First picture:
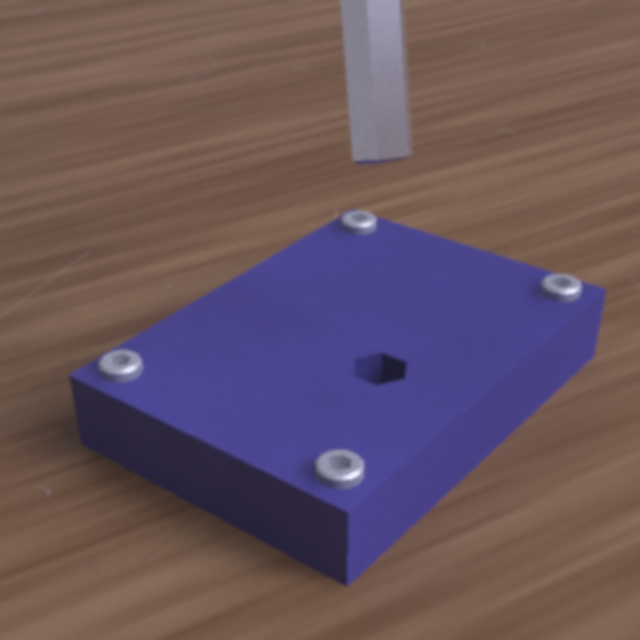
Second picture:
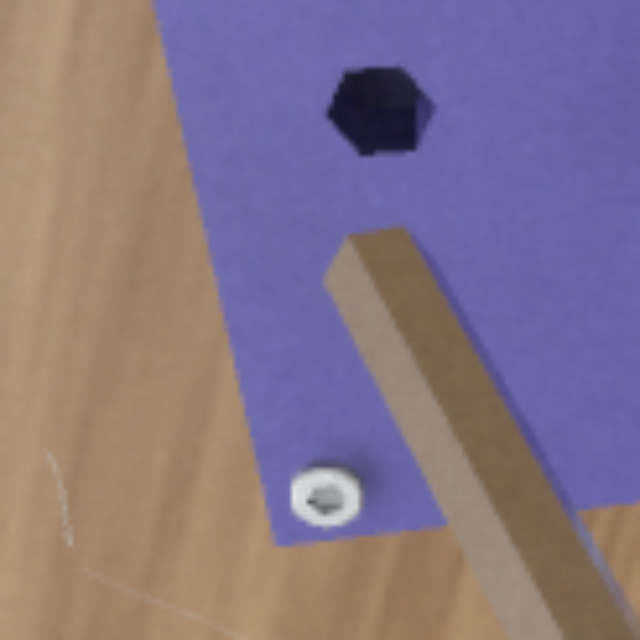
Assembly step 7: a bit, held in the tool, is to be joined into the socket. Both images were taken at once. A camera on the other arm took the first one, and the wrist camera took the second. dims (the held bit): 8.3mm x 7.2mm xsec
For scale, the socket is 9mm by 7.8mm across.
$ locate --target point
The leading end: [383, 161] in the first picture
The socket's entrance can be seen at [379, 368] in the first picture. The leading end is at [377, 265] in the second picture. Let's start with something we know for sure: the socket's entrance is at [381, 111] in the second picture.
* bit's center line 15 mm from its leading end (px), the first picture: [374, 36]
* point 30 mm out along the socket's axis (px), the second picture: [379, 263]
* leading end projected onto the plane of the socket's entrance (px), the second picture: [378, 100]
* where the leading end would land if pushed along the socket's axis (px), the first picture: [375, 371]
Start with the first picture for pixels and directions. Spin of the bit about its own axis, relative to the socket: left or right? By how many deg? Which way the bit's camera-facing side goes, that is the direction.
left, 3.8°
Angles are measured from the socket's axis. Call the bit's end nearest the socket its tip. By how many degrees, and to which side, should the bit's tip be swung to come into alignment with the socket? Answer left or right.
6.0 degrees, left
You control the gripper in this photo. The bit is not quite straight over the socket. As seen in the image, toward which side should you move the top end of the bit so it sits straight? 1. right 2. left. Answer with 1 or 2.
1
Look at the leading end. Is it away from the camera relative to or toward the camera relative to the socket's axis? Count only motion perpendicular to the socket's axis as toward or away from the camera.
toward
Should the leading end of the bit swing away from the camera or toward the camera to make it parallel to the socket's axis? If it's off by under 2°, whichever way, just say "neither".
away
